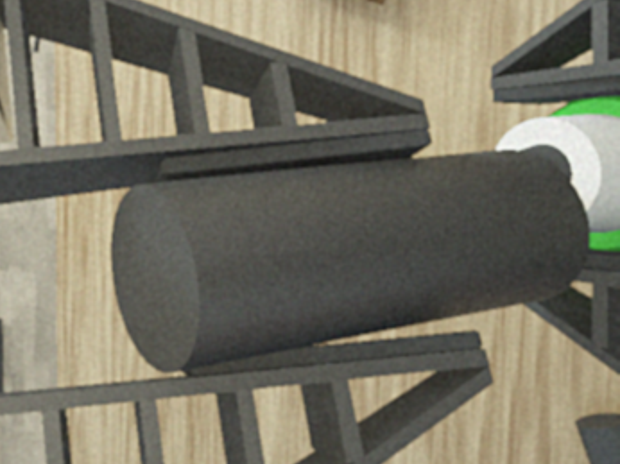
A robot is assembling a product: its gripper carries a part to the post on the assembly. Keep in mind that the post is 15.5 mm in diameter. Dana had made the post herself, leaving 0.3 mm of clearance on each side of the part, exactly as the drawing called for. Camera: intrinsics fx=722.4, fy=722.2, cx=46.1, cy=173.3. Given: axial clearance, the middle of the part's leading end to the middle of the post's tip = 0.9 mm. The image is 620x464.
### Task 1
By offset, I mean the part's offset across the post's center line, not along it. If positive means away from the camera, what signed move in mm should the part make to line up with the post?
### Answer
+1.5 mm

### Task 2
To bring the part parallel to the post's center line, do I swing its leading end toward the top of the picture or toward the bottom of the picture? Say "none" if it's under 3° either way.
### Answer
Down

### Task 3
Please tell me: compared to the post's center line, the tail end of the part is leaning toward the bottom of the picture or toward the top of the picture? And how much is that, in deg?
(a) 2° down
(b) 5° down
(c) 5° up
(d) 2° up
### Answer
b

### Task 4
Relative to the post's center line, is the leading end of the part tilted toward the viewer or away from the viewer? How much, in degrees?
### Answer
Toward, 1°

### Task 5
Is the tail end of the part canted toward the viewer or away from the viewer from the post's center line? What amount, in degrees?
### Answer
Away, 1°
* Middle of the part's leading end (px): x=512, y=224
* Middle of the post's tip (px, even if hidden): x=504, y=173
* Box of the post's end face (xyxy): [487, 155, 522, 192]
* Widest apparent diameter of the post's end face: 38 px
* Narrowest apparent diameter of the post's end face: 35 px
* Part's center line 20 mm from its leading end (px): x=381, y=243
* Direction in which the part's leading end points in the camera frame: [0.94, -0.08, 0.33]
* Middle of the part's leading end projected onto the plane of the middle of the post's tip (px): x=518, y=224
